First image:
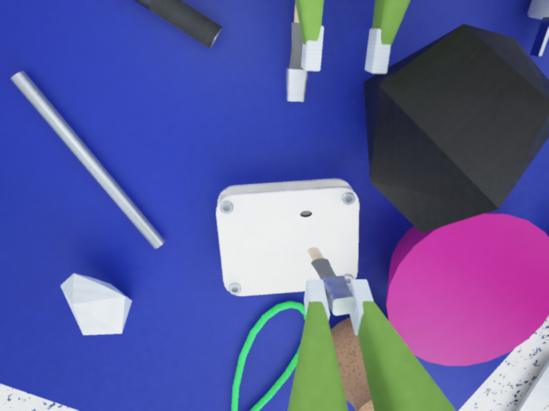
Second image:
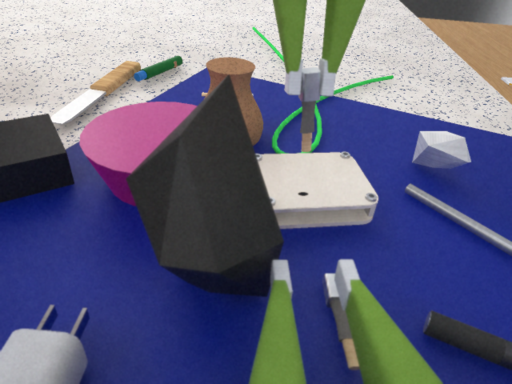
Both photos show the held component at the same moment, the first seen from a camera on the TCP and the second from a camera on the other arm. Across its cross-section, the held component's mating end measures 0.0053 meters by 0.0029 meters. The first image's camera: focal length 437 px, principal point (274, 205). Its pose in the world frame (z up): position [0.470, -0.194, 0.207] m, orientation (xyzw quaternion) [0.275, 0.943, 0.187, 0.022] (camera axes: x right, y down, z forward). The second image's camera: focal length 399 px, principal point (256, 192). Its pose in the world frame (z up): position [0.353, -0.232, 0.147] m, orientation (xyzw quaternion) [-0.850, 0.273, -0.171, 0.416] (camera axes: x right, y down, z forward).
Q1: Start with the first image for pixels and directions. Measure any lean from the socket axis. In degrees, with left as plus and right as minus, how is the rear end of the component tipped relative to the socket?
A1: -5.8°
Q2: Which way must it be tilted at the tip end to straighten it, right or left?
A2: right
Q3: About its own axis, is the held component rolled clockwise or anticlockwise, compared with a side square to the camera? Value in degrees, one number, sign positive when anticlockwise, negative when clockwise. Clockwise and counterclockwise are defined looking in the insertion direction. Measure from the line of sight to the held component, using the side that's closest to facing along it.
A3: -24.5
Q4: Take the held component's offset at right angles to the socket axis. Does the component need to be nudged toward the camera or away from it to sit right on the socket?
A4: Toward it
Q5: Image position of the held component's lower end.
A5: (313, 250)
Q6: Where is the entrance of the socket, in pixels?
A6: (306, 213)
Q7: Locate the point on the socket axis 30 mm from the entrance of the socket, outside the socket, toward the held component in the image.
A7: (315, 241)
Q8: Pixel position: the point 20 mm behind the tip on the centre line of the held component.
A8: (325, 271)
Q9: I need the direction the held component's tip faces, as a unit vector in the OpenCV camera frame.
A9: [-0.16, -0.34, 0.93]
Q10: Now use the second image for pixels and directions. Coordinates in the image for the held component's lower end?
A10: (306, 150)
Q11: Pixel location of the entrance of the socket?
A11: (303, 193)
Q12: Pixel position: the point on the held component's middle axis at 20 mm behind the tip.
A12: (308, 117)
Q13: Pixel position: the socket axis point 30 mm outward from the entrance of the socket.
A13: (311, 147)
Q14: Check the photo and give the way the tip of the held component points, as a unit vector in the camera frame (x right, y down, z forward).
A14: [0.03, 0.78, 0.62]
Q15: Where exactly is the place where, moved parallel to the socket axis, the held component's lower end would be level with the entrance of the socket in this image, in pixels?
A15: (300, 186)
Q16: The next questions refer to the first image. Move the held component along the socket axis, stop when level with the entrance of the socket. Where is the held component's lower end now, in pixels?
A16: (306, 227)
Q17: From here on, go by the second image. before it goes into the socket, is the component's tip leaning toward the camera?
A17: no
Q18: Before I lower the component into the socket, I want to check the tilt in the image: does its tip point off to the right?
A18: Yes
